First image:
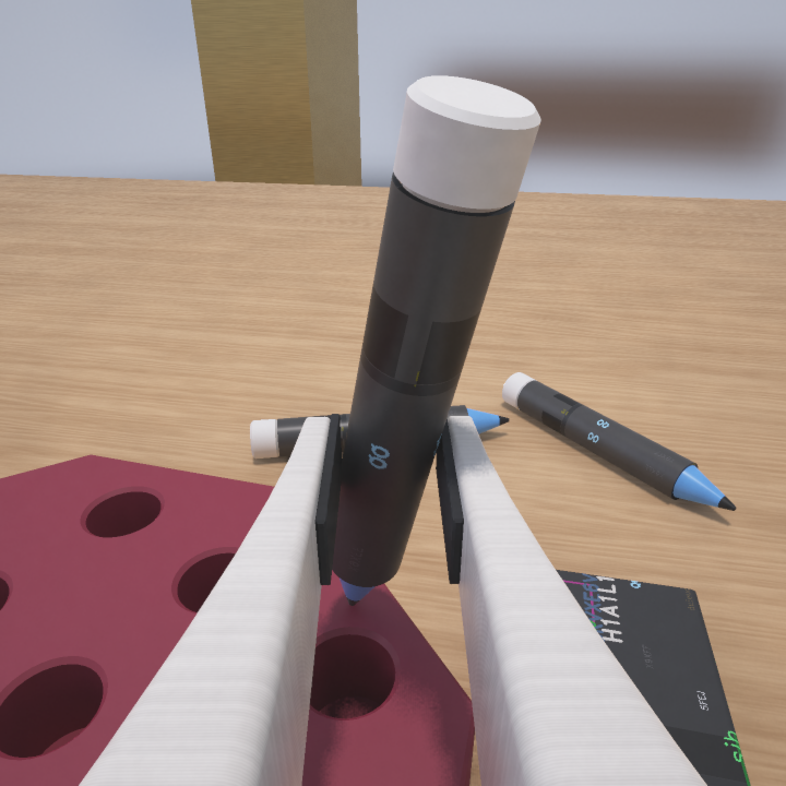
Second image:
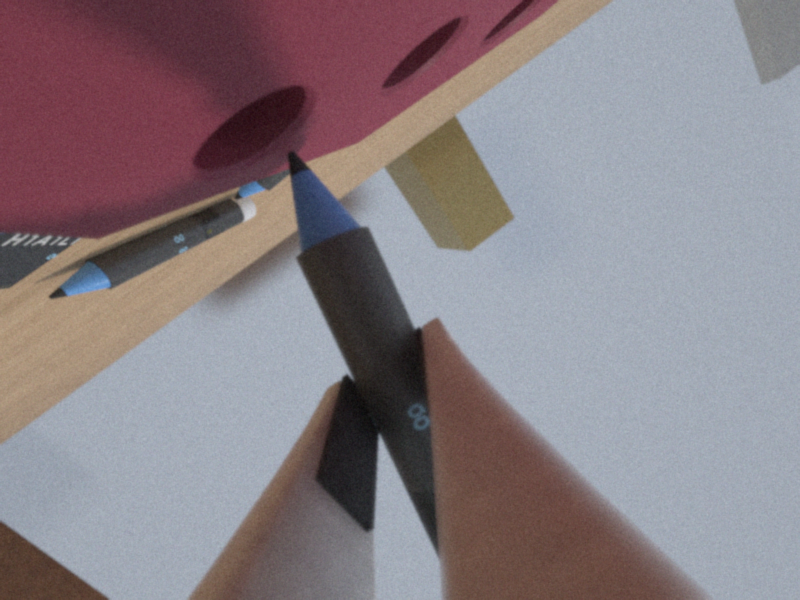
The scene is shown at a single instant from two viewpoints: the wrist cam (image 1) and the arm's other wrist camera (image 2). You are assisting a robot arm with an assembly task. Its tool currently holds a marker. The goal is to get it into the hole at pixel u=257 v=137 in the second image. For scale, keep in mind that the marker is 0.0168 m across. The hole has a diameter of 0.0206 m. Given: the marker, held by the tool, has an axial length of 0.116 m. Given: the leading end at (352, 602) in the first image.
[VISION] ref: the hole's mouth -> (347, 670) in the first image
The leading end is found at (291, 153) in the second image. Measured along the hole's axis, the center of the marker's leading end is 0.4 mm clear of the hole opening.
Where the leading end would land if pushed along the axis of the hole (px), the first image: (352, 603)

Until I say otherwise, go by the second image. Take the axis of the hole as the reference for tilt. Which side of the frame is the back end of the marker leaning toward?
Left

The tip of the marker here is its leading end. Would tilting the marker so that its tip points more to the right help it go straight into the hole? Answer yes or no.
no
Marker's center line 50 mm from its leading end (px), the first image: (386, 463)

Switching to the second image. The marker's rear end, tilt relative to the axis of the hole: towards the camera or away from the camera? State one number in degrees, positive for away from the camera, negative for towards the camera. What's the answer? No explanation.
-10

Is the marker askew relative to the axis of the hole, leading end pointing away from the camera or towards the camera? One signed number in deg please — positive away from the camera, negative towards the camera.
10
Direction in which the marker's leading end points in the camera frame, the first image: [-0.17, 0.75, 0.64]
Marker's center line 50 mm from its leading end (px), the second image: (390, 367)
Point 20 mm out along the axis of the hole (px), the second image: (336, 241)
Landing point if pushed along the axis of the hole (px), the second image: (290, 151)
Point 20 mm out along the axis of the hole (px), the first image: (343, 604)

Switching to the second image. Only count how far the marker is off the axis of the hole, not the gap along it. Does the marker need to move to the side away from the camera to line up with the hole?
No

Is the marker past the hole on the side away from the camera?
Yes
